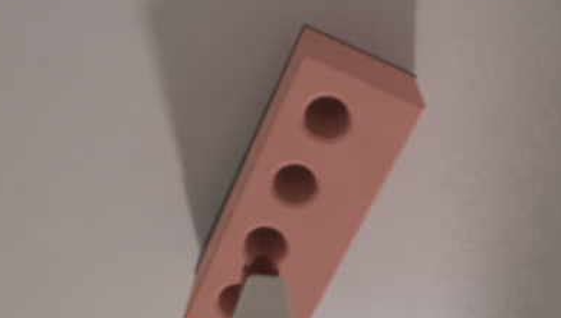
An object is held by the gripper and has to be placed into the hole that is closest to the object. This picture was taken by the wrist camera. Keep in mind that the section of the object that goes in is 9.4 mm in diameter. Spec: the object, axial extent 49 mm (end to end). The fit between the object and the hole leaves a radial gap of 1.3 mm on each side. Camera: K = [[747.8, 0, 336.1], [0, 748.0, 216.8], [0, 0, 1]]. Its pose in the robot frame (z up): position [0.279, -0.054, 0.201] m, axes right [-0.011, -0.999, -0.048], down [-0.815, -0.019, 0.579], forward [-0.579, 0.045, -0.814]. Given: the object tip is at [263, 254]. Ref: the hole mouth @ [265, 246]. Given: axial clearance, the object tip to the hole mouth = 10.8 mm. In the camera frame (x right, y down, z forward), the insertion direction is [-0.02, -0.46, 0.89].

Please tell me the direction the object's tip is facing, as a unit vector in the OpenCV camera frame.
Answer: [-0.02, -0.46, 0.89]
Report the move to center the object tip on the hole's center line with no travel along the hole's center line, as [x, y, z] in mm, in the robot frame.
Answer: [-3.6, 0.3, 0.5]
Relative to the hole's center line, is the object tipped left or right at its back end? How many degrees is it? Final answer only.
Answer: 0°
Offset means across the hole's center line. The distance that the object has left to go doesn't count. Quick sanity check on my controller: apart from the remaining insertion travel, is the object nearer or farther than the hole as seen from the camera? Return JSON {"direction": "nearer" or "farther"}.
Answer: {"direction": "nearer"}
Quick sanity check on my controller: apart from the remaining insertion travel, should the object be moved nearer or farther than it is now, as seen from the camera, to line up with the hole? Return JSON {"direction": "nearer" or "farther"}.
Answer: {"direction": "farther"}
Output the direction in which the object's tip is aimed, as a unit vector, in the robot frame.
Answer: [-0.14, 0.07, -0.99]
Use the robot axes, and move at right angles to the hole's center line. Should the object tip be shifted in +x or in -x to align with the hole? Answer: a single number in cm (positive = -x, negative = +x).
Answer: +0.36
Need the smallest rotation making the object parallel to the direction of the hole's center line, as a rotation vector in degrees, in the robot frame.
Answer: [0, 0, 0]
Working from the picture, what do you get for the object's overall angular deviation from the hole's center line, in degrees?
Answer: 0°
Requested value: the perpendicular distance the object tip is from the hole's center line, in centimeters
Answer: 0.36 cm
